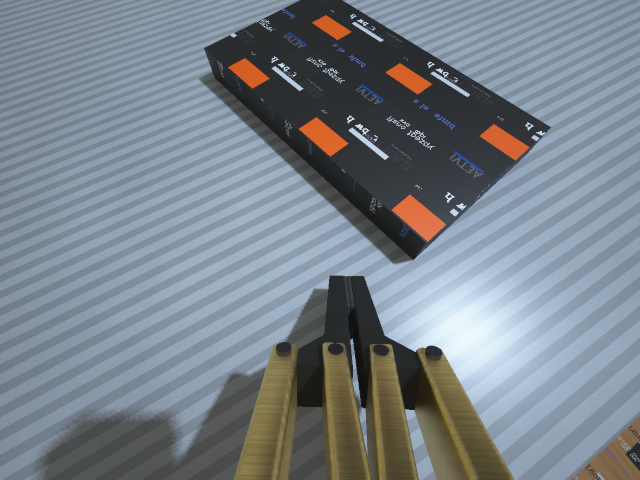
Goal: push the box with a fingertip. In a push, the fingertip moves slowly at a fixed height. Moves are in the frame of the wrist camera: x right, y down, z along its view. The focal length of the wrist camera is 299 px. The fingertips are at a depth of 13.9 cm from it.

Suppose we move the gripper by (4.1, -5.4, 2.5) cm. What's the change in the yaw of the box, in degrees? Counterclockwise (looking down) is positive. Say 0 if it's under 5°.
16

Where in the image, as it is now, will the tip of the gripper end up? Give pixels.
(416, 184)

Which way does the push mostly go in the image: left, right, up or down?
up

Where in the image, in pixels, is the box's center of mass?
(360, 99)

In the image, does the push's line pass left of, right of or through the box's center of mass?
Right of it

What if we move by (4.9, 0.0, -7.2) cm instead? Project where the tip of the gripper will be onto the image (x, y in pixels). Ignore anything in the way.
(588, 345)

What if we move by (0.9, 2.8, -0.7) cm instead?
(367, 357)
